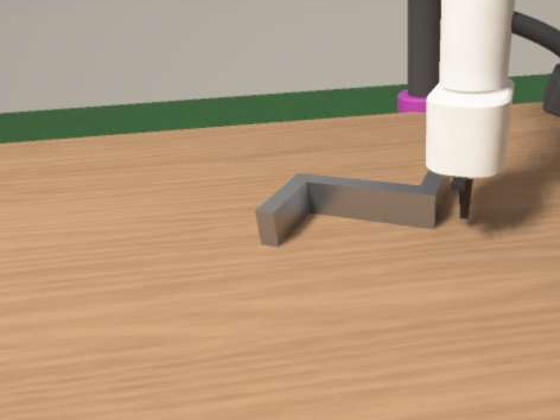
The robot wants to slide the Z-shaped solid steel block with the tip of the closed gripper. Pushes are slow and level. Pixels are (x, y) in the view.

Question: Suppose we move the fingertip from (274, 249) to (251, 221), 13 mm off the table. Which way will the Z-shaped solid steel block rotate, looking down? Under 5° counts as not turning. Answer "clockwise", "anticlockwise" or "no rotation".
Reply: clockwise
